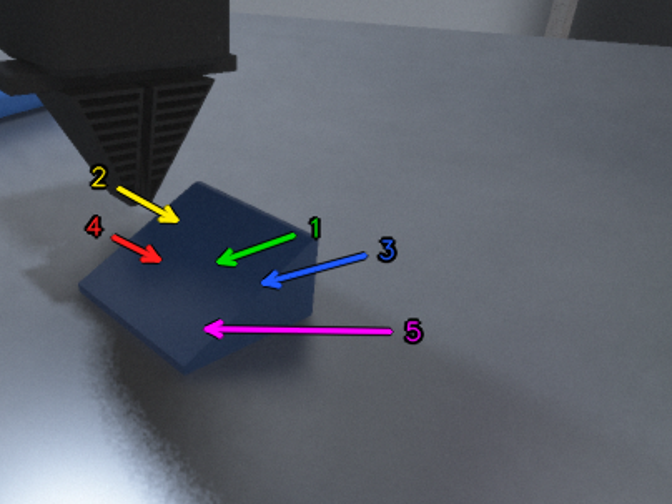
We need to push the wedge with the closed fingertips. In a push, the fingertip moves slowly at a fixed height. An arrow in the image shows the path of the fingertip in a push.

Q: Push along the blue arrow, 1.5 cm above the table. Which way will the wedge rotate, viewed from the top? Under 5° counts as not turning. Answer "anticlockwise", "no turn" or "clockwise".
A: clockwise

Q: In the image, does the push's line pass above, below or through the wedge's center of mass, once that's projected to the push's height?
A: Below it

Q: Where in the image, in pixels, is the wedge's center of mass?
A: (210, 271)

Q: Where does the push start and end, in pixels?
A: From (364, 255) to (264, 282)
